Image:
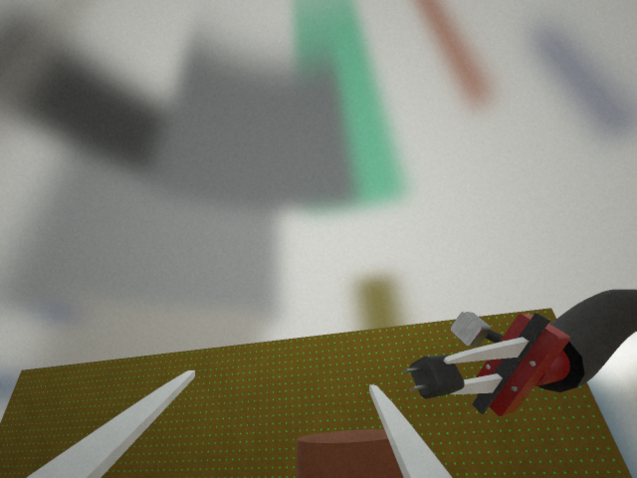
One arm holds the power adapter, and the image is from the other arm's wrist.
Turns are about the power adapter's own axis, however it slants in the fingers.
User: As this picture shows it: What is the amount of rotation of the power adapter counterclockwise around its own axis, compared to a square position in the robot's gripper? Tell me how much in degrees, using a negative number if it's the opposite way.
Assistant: -25
